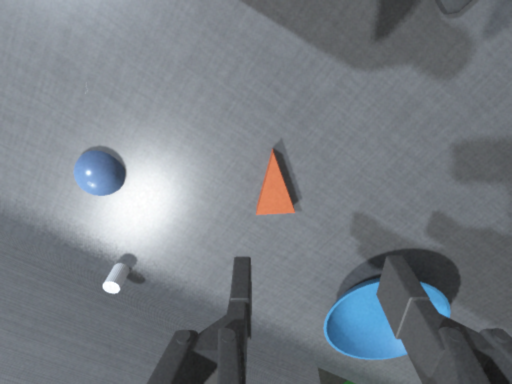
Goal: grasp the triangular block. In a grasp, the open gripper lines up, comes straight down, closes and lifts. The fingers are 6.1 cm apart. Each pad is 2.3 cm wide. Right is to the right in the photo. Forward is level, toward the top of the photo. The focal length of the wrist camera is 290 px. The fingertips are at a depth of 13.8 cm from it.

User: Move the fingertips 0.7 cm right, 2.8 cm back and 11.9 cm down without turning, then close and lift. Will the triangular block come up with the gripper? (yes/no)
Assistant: no

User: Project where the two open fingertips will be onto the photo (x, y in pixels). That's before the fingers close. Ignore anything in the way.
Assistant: (261, 198) and (331, 197)
